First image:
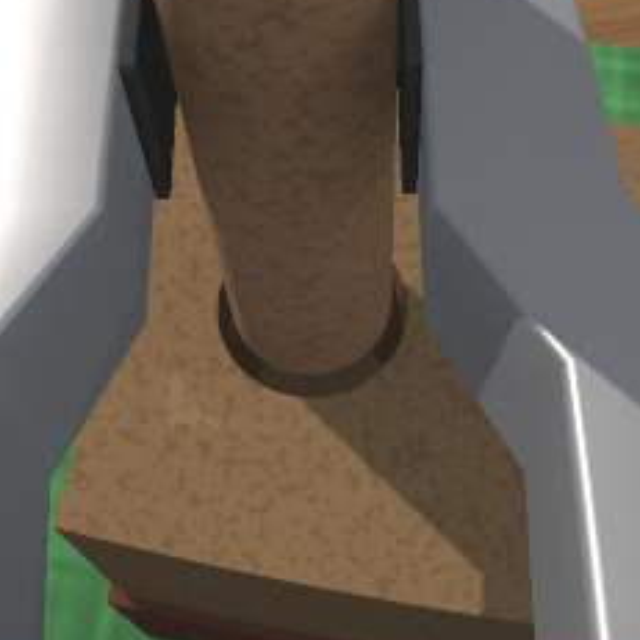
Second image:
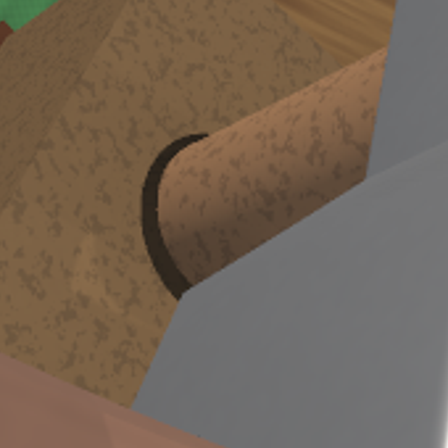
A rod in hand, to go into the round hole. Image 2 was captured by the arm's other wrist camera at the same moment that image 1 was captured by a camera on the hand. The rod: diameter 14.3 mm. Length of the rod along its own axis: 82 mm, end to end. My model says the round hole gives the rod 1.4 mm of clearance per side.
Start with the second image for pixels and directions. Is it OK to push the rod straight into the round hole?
Yes. It's lined up and straight, so slide it straight in.
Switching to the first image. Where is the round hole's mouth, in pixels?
[312, 307]
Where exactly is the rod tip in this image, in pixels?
[311, 299]
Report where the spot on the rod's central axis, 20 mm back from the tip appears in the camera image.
[299, 198]
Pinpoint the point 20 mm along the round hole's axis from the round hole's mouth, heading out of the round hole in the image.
[300, 208]
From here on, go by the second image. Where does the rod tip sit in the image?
[227, 222]
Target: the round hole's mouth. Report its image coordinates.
[225, 230]
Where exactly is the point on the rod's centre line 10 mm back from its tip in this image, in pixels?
[306, 189]
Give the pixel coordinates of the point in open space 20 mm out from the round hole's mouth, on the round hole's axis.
[394, 160]
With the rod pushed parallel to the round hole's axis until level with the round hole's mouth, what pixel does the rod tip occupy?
[226, 223]
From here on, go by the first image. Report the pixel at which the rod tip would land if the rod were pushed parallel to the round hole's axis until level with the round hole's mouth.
[311, 300]
